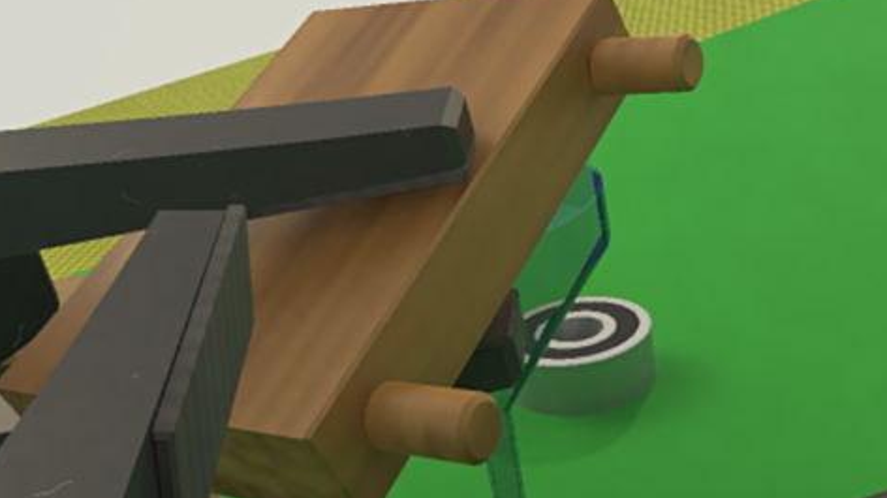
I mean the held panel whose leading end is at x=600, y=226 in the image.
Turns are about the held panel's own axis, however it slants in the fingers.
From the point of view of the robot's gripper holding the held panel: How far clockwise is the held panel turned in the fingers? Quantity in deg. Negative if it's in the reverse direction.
+15.8
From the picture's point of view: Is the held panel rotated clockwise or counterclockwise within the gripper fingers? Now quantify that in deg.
counterclockwise, 15.8°
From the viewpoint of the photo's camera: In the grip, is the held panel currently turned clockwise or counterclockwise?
counterclockwise
